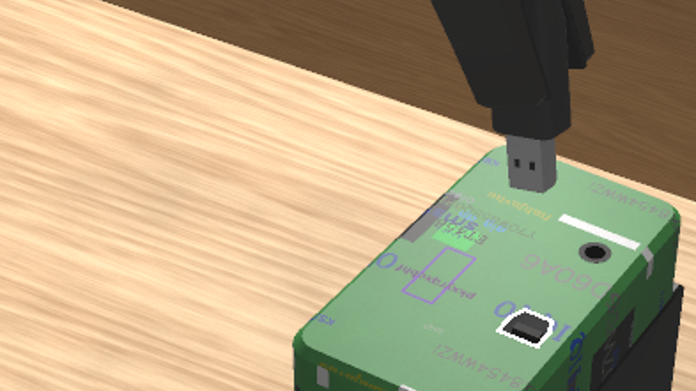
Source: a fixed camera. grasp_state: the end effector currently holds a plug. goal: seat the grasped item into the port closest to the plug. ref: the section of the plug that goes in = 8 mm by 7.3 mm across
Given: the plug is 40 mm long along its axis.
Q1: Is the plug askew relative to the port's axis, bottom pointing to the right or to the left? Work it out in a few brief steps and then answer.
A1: Bottom at (535, 184)
30 mm back along its center line: (526, 42)
If it were straight, that would be at (543, 60)
The difference has a component of 18.1 px to the left
At about 5.19 px/mm, that's 18.1 / 5.19 = 3.5 mm
Its rear end leans asin(3.5 / 30) = 7° that way, so its bottom points to the right
Answer: Right

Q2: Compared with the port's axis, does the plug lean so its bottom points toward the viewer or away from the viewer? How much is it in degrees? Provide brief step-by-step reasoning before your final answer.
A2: If it were straight, the plug would be seen about 53° from end-on
It's seen about 67° from end-on
Its rear end leans 67 - 53 = 14° away from the viewer, so its bottom points toward the viewer
Answer: Toward, 14°

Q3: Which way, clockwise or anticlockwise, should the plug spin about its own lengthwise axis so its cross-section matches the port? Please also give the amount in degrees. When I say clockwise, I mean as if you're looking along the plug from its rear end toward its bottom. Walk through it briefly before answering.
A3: Across its bottom, its midline runs from (519, 181) to (552, 187)
Matched to the port, that would run from (518, 181) to (553, 187)
So it's rolled about 1° clockwise
Answer: Anticlockwise, 1°
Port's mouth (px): (528, 327)
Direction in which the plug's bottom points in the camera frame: [0.03, 0.92, 0.39]
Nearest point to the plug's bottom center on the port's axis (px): (536, 184)
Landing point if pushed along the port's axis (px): (527, 326)
